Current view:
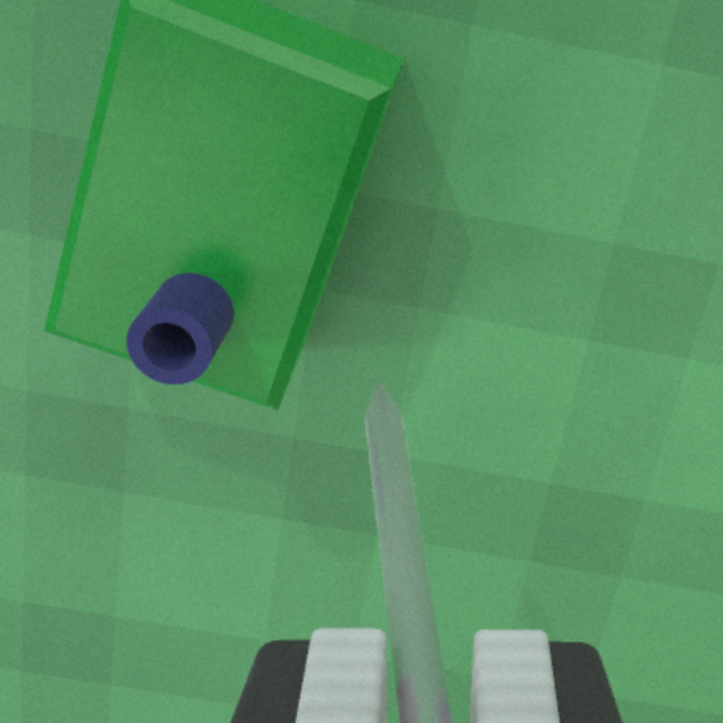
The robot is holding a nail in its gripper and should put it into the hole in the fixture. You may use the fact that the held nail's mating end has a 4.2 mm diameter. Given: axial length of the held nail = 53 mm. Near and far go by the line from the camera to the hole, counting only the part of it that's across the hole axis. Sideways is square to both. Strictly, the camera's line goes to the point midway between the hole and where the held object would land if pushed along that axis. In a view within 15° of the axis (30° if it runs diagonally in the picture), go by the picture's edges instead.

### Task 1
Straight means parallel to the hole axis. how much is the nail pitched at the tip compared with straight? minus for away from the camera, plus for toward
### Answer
+4°

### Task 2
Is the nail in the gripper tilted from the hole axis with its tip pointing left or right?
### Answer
left

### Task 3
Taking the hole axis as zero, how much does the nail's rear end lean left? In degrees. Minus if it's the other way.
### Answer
-13
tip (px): (378, 384)
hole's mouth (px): (169, 346)
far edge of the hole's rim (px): (160, 368)
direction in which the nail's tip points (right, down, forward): [-0.17, -0.56, 0.81]
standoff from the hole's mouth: 3.9 mm
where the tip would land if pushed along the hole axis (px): (382, 369)
